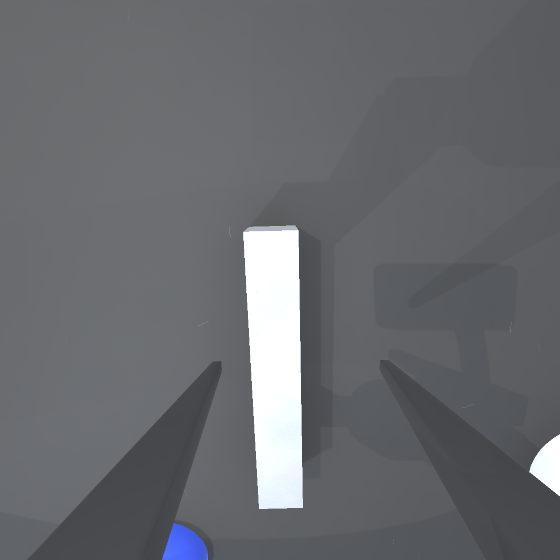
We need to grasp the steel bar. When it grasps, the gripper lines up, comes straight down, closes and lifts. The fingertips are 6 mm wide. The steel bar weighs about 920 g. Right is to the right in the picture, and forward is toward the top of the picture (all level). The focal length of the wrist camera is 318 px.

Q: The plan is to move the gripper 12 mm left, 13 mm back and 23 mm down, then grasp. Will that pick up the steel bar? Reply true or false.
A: true

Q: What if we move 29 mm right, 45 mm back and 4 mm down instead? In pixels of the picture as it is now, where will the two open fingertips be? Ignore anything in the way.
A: (279, 436) and (423, 435)

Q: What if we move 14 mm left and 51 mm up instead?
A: (152, 441) and (383, 439)

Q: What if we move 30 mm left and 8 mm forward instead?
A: (158, 351) and (318, 350)

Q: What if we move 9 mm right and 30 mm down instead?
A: (246, 340) and (380, 339)
